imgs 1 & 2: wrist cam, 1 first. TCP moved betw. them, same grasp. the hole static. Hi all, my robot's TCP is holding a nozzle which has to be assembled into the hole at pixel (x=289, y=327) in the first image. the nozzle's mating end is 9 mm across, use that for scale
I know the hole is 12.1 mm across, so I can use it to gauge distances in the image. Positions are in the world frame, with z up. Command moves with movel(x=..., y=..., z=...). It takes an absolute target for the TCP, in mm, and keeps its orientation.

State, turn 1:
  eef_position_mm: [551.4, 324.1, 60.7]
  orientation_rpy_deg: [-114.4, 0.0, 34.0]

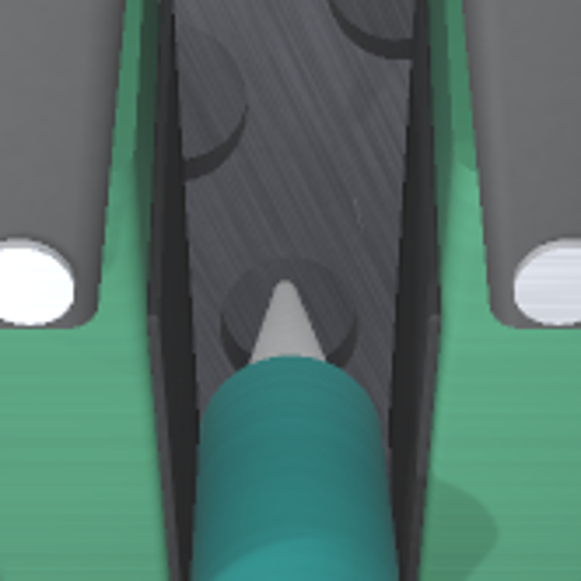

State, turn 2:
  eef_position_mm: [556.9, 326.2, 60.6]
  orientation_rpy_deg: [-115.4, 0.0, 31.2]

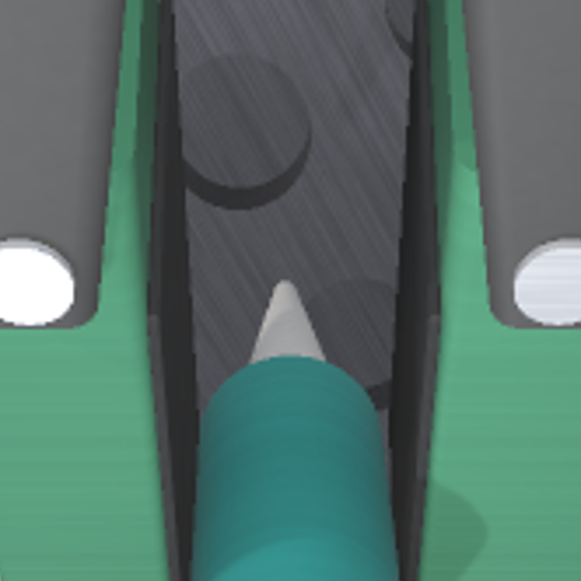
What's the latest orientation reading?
[-115.4, 0.0, 31.2]
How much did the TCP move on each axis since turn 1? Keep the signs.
[5.5, 2.1, -0.1]
